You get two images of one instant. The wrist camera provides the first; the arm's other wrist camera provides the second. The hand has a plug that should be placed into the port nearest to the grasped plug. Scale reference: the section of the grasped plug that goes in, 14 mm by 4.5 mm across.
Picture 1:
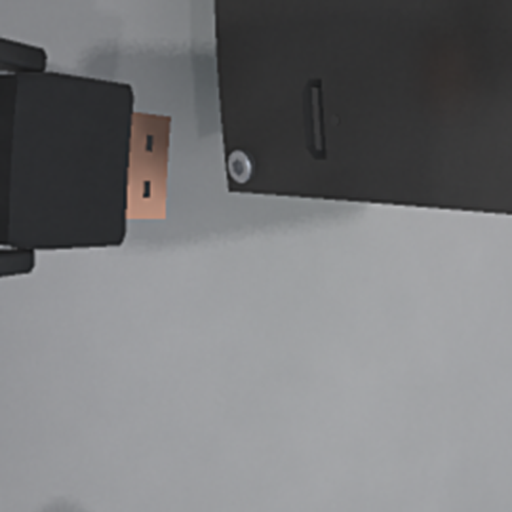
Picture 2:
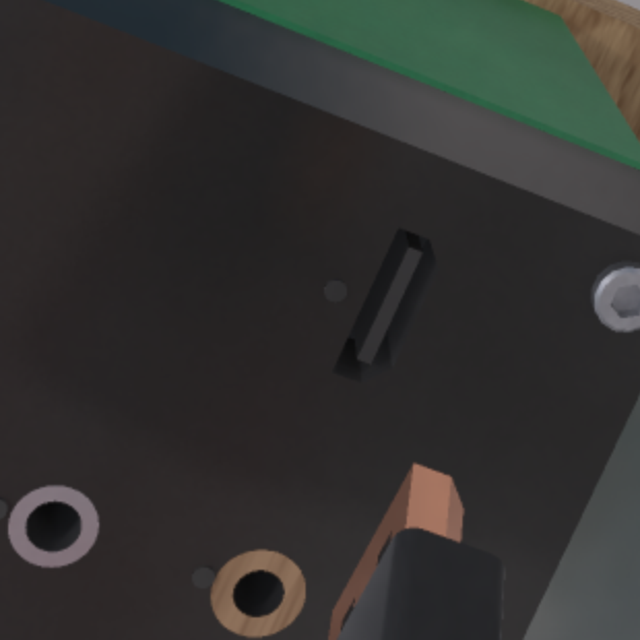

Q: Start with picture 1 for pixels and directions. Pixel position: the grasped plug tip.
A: [158, 167]
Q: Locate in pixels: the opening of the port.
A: [313, 119]
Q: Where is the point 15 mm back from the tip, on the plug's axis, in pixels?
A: [81, 163]
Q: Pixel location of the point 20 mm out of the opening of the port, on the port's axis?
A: [238, 143]
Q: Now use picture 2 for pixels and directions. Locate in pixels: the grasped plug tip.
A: [403, 546]
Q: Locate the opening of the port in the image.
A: [390, 309]
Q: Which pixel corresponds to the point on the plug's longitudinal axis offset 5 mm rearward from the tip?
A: [396, 603]
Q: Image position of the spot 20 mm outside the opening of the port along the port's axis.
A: [407, 414]
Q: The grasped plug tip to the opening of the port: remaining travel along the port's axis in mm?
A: 38.9 mm
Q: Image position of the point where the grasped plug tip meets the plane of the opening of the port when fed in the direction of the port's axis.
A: [371, 311]
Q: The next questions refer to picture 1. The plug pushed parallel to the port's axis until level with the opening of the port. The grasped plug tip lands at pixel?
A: [319, 115]
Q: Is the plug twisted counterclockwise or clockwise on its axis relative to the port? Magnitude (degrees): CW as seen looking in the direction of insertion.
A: 1.0 deg counterclockwise
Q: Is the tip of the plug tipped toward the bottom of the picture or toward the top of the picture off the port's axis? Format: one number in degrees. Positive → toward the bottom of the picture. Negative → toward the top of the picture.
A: 14.8
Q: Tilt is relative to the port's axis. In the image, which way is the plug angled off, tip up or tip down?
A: Tip down
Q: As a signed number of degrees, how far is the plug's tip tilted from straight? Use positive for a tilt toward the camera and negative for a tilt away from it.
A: -6.7°
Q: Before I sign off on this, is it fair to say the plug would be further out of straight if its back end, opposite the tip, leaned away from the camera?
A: No
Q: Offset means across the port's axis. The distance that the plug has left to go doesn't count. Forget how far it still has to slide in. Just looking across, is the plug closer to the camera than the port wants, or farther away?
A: closer
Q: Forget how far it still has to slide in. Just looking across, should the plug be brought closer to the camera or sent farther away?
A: farther away
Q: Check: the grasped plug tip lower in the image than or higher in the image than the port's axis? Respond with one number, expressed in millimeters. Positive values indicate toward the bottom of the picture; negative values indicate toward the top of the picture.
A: -0.4
